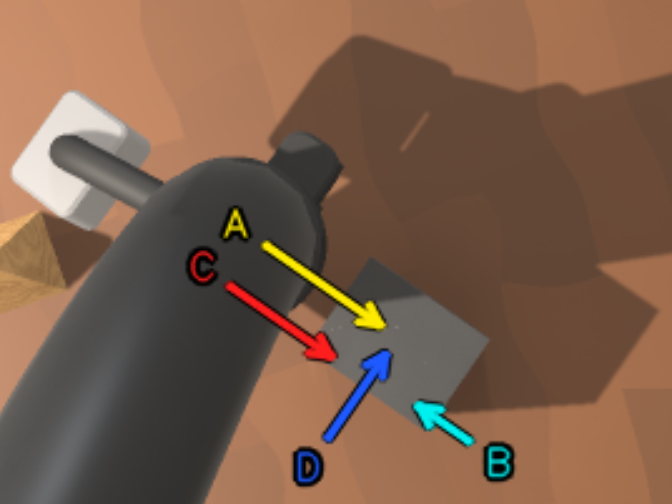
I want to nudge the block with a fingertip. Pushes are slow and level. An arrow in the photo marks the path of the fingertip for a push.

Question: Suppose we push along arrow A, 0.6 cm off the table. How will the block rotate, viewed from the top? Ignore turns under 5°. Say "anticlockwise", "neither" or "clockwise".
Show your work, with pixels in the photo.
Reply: The push goes from (266, 245) to (380, 324).
In the photo, it goes mostly right.
The center of mass is at (397, 340).
The push's line passes through the center of mass.
Pushing right, through the center of mass, slides it with almost no turn.
Answer: neither
